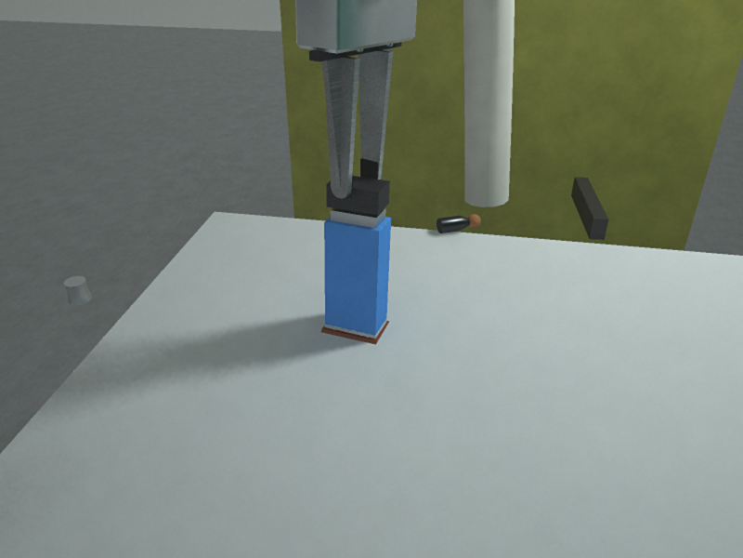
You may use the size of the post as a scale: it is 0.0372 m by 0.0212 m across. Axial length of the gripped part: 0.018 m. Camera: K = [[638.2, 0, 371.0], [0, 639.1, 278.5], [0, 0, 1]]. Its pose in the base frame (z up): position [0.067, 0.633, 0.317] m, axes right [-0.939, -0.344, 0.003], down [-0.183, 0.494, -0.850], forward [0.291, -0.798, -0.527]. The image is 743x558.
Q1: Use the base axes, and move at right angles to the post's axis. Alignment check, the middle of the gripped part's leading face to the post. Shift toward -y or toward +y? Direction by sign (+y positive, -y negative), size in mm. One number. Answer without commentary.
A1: 0.0

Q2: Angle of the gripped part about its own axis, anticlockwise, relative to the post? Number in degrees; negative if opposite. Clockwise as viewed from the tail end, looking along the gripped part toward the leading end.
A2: 0

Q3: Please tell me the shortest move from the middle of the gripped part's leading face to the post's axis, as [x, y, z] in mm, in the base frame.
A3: [-0.2, 0.0, 0.0]

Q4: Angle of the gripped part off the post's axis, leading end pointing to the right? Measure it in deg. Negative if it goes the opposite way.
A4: 0

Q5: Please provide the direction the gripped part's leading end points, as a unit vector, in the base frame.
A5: [0.00, 0.06, -1.00]

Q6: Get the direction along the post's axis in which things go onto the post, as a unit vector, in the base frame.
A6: [0.00, 0.07, -1.00]

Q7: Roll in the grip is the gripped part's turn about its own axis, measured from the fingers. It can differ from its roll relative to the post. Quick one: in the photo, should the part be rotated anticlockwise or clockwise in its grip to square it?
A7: It should be rotated clockwise in its grip.

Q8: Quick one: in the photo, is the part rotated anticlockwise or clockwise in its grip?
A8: It's rotated anticlockwise in its grip.
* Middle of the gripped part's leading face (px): (358,205)
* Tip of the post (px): (358,209)
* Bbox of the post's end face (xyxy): [330, 201, 385, 218]
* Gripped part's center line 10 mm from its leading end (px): (358,193)
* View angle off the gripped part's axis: 68 degrees
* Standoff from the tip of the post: 3.0 mm
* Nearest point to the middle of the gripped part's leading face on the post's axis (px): (358,205)
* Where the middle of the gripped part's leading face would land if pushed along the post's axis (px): (358,209)
